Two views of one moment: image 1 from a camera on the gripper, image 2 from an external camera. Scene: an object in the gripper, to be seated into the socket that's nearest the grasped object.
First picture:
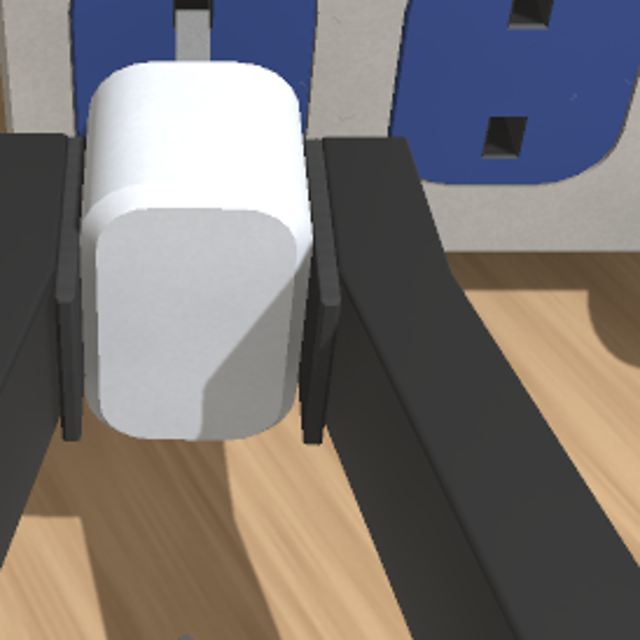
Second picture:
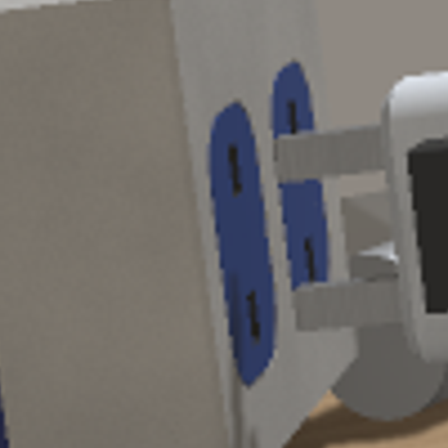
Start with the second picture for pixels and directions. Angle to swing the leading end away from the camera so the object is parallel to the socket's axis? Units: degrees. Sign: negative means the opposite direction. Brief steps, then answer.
If it were straight, the object would be seen about 77° from end-on
It's seen about 77° from end-on
Its rear end leans 77 - 77 = 0°
=> 0

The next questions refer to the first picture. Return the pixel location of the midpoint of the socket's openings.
(191, 75)

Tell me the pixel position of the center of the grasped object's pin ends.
(189, 100)

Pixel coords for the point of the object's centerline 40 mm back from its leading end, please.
(193, 318)

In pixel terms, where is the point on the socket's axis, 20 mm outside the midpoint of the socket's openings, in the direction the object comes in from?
(194, 171)

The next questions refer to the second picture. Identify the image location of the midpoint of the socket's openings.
(244, 244)

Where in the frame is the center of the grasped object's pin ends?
(286, 234)

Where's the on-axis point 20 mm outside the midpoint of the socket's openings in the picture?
(378, 230)

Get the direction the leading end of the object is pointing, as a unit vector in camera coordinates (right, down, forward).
[-0.95, 0.06, 0.31]

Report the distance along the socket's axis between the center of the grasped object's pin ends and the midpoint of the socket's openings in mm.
6.6 mm

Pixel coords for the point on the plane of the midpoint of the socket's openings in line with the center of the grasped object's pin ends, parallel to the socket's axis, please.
(243, 239)

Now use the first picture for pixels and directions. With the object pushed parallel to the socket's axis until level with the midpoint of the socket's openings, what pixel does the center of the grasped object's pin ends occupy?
(189, 69)

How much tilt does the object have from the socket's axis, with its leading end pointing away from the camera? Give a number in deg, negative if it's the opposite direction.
1

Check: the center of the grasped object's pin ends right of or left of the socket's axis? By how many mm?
left, 0.3 mm
